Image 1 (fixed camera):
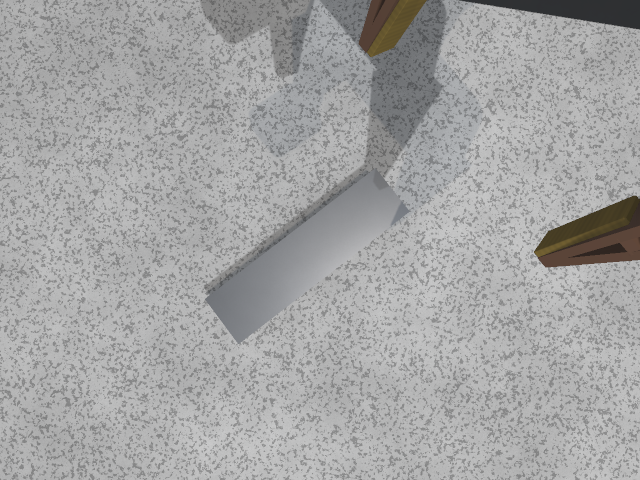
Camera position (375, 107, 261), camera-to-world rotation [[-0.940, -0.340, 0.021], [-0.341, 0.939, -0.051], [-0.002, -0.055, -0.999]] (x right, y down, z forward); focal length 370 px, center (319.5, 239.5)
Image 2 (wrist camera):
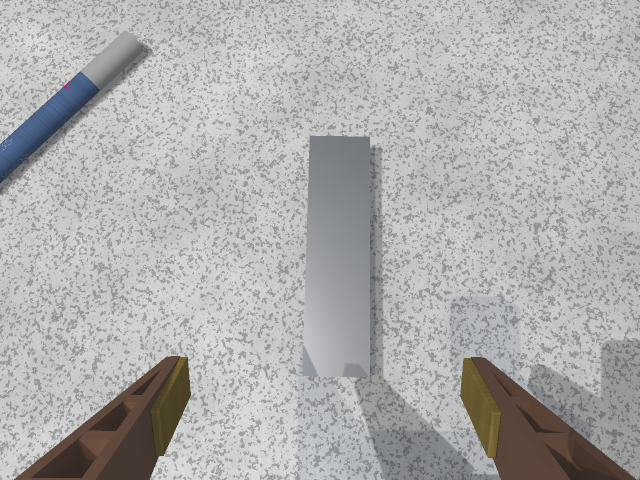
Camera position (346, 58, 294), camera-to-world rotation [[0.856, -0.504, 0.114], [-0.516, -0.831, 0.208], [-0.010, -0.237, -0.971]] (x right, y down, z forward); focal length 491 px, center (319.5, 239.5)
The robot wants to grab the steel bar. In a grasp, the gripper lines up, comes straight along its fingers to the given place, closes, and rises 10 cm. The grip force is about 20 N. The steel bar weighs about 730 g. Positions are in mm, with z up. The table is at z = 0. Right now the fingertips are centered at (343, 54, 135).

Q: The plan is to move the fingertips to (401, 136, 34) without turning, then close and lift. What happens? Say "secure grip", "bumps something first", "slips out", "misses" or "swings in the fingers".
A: misses
